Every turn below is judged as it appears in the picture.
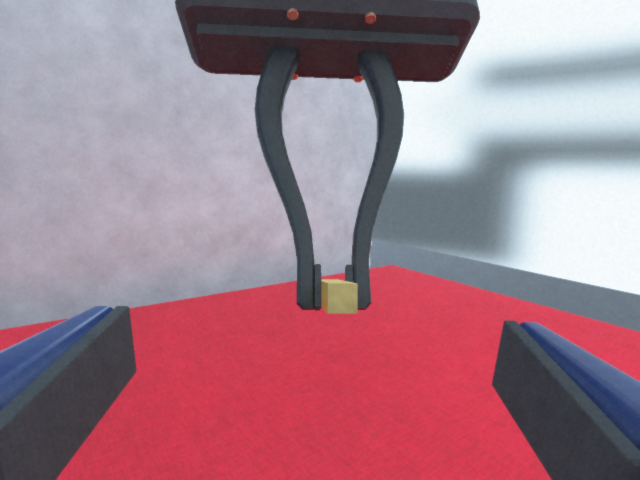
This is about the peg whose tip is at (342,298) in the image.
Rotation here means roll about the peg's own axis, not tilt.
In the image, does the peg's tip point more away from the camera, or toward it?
toward
